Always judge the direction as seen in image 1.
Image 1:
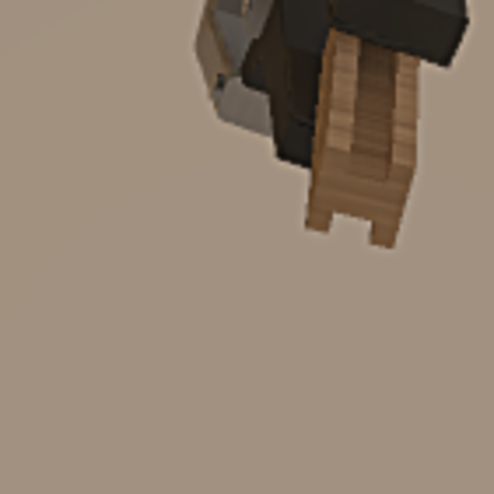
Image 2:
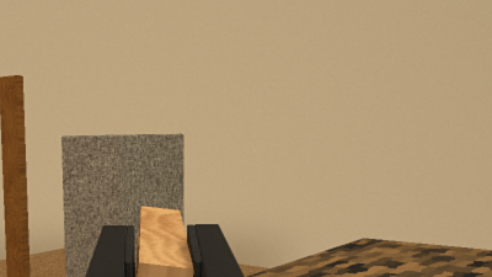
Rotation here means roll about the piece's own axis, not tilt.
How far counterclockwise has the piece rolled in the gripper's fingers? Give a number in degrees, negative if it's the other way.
7
